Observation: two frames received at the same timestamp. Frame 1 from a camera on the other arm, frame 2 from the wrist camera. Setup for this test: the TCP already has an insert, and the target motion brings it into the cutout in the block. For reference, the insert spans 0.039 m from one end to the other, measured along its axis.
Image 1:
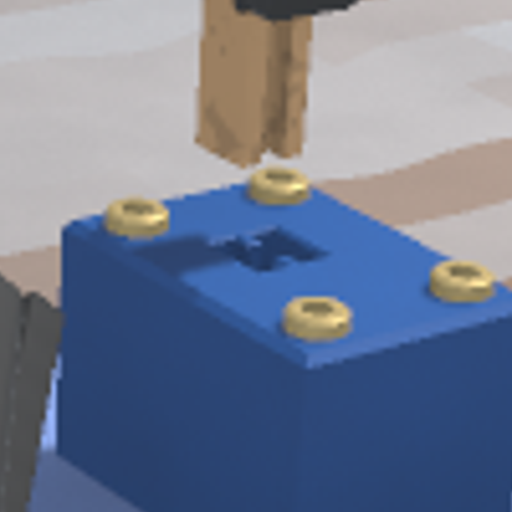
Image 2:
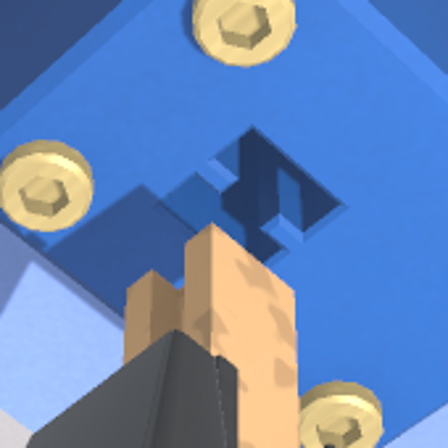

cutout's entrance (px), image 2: [249, 207]
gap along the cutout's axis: 9.9 mm
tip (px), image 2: [210, 290]
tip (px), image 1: [248, 149]
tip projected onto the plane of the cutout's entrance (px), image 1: [242, 243]
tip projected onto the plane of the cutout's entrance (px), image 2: [210, 200]
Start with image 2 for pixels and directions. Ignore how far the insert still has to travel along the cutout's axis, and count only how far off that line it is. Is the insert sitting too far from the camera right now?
No
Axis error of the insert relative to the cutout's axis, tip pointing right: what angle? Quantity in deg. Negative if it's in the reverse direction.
0
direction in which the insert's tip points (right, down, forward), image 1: [-0.05, 0.83, 0.55]
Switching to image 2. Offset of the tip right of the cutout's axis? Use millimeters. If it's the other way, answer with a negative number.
-2.6
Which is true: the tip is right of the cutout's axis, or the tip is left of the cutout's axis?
left
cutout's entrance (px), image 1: [267, 248]
